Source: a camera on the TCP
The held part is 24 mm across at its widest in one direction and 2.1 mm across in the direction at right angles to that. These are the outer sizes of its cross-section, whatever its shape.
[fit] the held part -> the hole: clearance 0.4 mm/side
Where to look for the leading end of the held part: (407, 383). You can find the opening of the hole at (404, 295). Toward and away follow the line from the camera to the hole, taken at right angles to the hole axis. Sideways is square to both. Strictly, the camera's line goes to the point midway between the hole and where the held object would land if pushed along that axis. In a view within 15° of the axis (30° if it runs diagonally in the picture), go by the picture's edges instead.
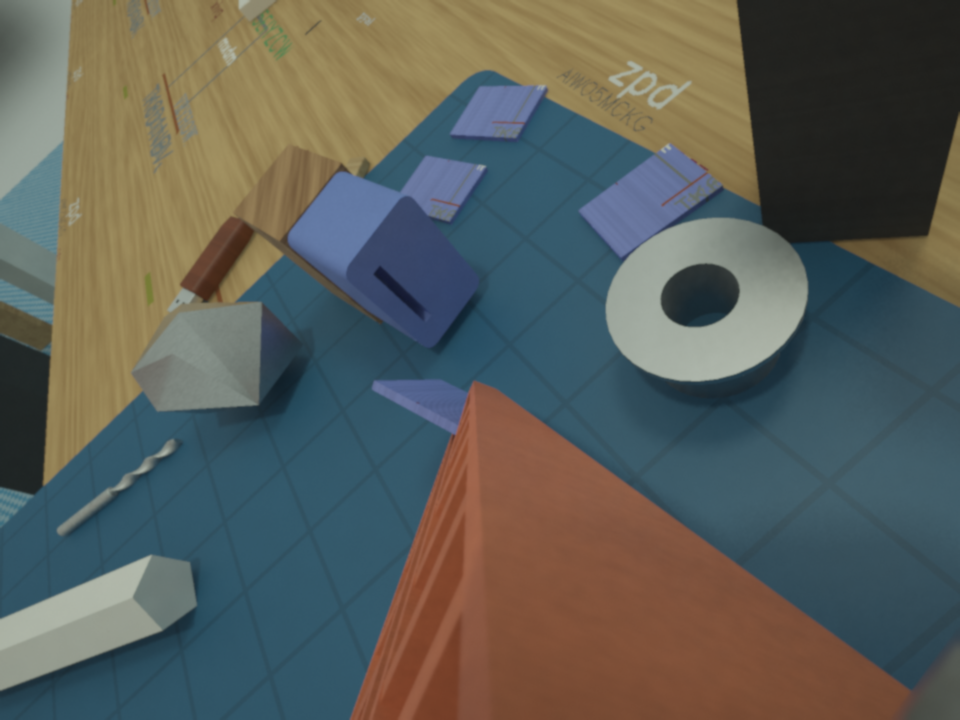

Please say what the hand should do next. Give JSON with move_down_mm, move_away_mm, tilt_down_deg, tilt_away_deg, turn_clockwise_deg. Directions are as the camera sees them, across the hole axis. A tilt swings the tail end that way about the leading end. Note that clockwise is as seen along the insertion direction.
{"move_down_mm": -18.3, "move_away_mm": 2.0, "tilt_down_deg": 6, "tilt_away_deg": -6, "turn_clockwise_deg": 24}
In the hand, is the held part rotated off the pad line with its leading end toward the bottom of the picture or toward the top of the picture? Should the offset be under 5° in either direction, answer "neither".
Down
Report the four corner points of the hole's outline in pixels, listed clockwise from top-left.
(379, 265), (431, 314), (425, 322), (372, 274)
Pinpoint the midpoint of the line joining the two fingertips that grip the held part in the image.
(474, 411)
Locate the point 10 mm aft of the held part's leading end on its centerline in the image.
(438, 399)
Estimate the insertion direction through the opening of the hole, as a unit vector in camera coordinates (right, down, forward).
[-0.67, -0.40, 0.62]
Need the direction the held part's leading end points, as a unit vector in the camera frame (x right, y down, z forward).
[-0.78, -0.34, 0.53]
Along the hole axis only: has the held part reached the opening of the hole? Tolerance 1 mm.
No
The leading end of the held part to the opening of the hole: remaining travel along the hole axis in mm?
20.4 mm
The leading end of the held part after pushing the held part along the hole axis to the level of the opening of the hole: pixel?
(361, 350)
